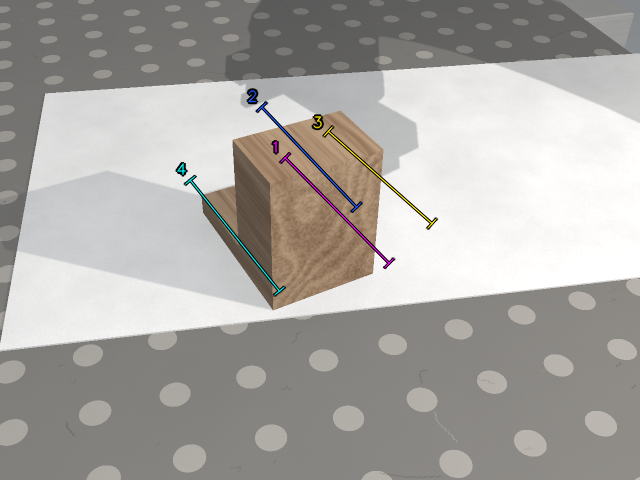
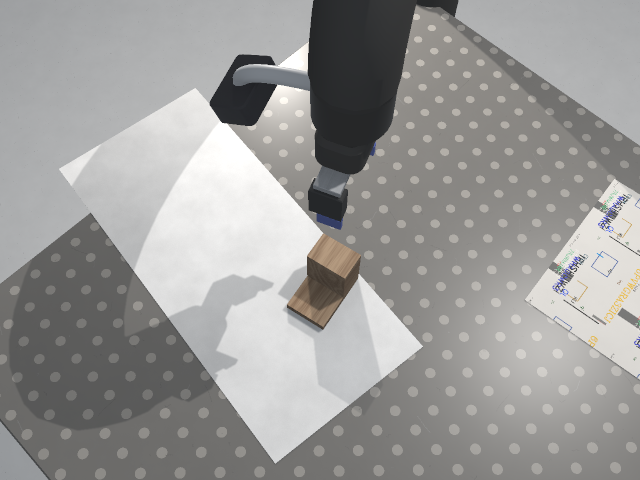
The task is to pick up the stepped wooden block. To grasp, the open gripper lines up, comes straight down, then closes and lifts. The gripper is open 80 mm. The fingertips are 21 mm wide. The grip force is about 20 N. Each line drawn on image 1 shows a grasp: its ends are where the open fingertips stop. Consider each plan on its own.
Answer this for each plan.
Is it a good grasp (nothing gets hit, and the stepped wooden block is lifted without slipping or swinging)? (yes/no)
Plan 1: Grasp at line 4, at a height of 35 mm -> yes
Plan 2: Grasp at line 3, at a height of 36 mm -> no
